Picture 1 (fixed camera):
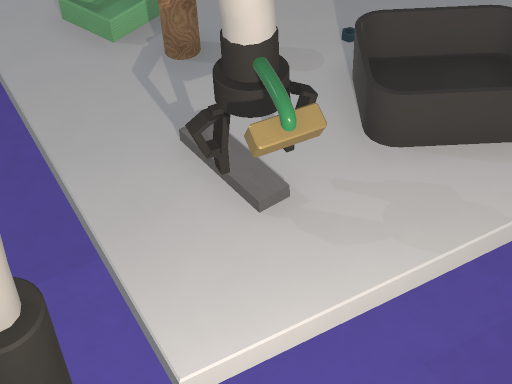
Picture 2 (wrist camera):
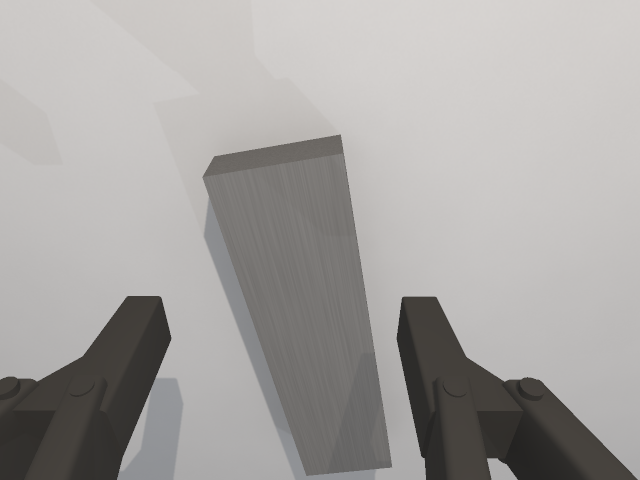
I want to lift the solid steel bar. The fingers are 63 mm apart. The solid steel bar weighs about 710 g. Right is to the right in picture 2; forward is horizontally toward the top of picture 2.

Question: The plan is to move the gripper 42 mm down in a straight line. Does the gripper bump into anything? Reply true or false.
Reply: true
